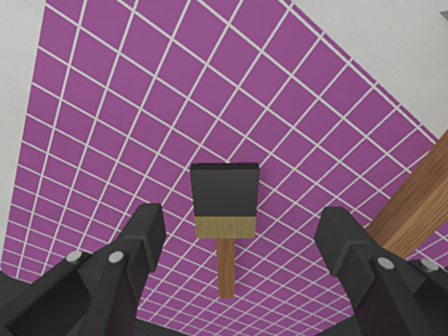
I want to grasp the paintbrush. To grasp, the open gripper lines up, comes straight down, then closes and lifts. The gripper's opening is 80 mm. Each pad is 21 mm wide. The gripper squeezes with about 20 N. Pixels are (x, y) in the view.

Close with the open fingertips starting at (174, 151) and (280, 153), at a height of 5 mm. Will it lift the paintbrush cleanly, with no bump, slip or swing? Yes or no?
No
